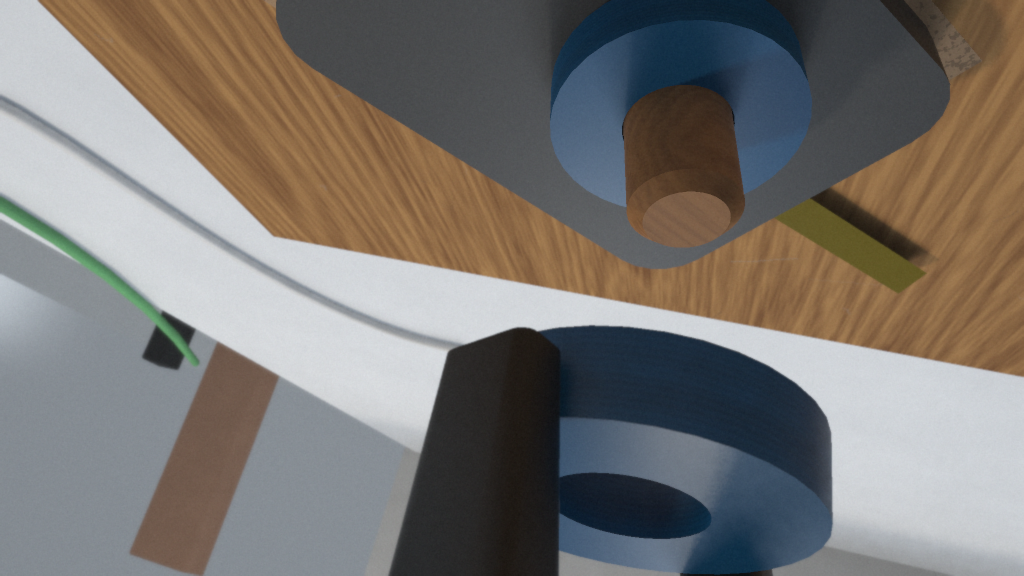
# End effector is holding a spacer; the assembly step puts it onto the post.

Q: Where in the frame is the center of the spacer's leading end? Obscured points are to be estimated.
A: (636, 423)

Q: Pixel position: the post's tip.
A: (686, 220)

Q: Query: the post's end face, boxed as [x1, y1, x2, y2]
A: [642, 191, 730, 247]

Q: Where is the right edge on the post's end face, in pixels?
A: (730, 217)

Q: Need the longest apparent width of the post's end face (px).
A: 88 px

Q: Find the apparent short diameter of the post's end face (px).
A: 55 px

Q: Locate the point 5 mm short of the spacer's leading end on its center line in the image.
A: (630, 470)

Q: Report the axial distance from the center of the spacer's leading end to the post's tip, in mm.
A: 33 mm

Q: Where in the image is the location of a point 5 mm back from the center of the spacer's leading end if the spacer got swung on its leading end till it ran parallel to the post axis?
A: (638, 471)

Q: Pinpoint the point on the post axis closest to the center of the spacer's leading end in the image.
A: (707, 456)

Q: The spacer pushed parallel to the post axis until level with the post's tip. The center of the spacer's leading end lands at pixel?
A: (627, 182)

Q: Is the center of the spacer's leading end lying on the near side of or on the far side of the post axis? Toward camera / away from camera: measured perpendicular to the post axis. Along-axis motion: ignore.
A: near side
